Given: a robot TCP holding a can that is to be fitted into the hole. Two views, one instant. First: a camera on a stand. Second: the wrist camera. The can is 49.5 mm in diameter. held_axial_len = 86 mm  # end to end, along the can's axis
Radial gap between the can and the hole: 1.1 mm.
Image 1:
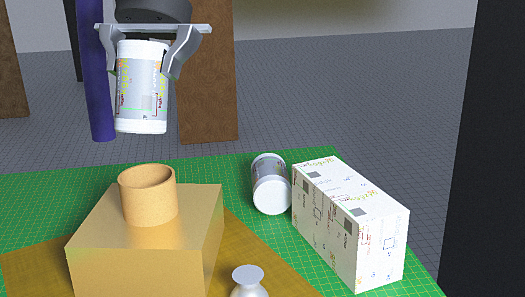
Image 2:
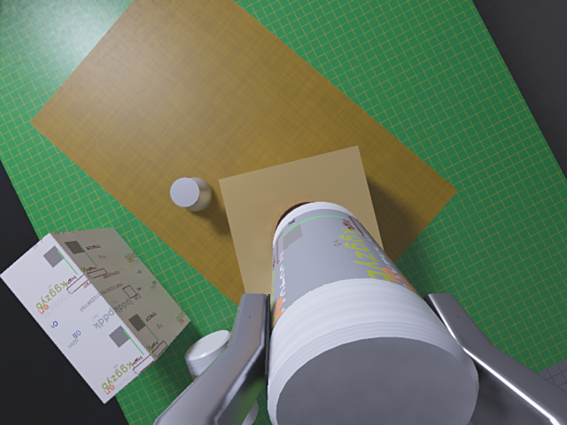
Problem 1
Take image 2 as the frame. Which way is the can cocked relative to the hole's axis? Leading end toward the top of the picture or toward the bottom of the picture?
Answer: up

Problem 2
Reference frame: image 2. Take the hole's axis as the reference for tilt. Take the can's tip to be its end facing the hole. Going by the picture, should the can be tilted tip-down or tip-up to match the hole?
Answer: tip-down

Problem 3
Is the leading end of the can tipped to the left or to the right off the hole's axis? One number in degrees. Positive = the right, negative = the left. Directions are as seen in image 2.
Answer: -1

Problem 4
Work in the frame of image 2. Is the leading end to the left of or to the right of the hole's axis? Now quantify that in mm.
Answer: 0.1 mm left

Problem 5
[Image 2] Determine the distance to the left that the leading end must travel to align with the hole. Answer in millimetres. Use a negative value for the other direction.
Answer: -0.1
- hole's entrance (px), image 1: (146, 175)
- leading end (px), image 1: (140, 132)
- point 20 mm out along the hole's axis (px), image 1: (144, 157)
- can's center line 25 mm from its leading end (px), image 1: (141, 106)
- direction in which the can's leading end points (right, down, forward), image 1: [-0.06, 1.00, 0.07]
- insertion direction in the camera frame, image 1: [0.02, 0.92, 0.40]
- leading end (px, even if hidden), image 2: (318, 243)
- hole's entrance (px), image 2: (309, 236)
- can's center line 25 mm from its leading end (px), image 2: (326, 268)
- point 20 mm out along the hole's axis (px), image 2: (312, 239)
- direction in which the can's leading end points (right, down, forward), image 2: [0.00, -0.34, 0.94]
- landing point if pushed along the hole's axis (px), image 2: (309, 236)
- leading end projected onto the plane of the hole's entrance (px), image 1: (146, 175)
